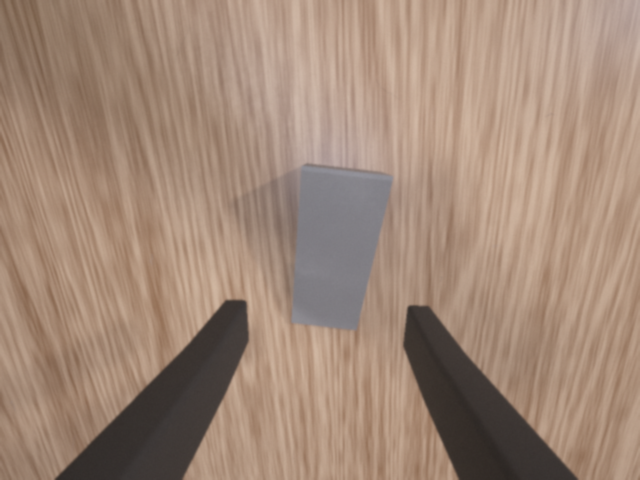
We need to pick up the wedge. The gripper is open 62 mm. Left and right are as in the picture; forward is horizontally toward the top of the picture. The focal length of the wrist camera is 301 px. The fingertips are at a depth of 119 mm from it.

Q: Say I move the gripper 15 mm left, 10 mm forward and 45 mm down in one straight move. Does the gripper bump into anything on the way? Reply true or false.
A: true

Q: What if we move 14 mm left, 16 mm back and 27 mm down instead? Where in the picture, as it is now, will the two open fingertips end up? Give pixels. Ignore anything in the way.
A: (237, 319) and (361, 324)

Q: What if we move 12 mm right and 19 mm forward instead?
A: (276, 278) and (441, 282)

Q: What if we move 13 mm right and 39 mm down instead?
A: (292, 281) and (411, 285)

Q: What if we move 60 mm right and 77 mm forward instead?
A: (416, 113) and (614, 116)

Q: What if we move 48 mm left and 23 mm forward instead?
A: (120, 267) and (281, 272)

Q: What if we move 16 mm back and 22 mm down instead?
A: (262, 327) and (391, 331)

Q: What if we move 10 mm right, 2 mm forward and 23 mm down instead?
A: (282, 290) and (415, 294)

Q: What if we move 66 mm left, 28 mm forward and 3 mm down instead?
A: (76, 250) and (234, 254)
